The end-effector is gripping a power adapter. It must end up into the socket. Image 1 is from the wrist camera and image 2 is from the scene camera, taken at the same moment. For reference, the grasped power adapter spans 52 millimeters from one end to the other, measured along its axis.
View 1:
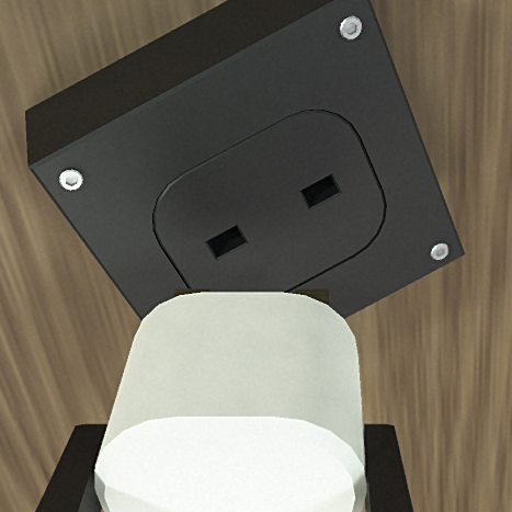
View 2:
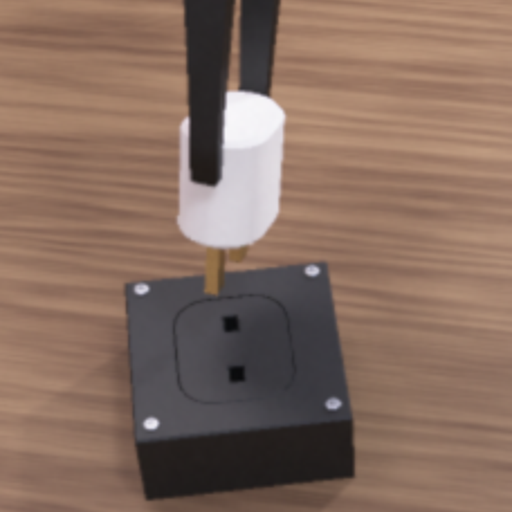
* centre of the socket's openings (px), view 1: (273, 217)
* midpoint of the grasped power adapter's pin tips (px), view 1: (252, 296)
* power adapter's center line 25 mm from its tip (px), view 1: (243, 377)
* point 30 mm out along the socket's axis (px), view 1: (314, 295)
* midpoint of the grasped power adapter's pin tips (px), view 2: (226, 274)
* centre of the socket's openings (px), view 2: (233, 348)
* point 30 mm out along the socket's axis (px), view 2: (225, 278)
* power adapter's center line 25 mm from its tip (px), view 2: (229, 200)
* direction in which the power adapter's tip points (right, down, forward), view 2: [-0.08, 0.78, 0.62]
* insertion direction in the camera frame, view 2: [0.03, 0.60, 0.80]
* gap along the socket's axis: 22 mm
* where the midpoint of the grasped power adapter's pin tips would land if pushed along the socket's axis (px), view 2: (232, 324)
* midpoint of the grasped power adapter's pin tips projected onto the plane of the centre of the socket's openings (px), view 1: (228, 239)
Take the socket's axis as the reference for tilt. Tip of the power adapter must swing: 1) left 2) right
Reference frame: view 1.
1
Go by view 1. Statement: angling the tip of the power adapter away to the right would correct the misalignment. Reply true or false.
false
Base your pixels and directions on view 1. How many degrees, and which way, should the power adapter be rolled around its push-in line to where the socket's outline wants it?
24° counterclockwise.
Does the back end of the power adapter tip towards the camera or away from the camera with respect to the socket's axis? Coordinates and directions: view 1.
towards
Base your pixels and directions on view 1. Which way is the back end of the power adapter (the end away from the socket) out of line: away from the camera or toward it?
Toward it
